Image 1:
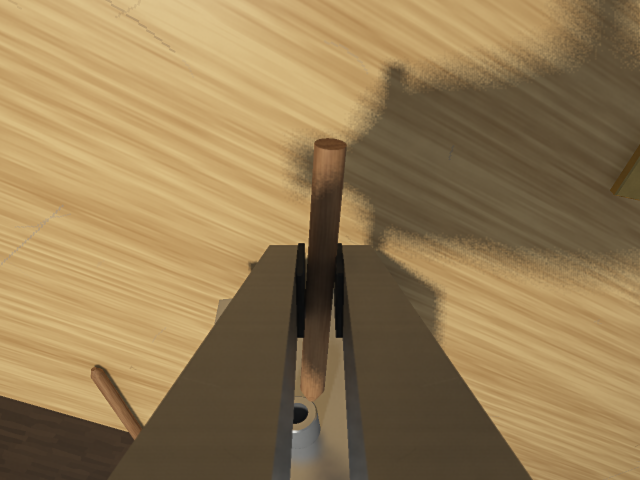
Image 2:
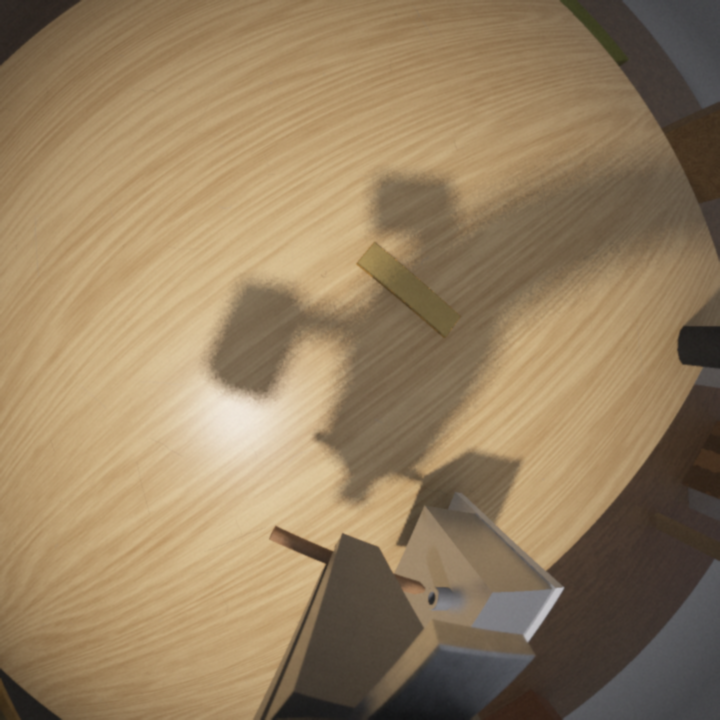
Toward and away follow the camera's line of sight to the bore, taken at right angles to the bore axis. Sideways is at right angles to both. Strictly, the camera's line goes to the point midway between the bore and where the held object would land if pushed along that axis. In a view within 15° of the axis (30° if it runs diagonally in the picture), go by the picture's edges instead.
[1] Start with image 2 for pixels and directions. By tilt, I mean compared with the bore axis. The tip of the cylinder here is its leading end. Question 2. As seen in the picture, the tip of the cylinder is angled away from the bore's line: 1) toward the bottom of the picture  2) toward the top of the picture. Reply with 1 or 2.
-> 1
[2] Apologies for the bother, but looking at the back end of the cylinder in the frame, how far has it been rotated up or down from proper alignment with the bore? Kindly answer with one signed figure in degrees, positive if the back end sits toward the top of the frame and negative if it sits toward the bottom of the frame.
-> +11°
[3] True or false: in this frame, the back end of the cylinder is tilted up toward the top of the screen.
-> True
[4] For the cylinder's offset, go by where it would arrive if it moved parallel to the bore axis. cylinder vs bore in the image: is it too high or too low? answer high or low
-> high
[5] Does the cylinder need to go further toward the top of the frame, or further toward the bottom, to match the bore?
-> Further toward the bottom
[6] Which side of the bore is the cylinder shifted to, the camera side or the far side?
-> The camera side, 3.2 mm.
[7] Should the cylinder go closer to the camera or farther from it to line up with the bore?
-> Farther
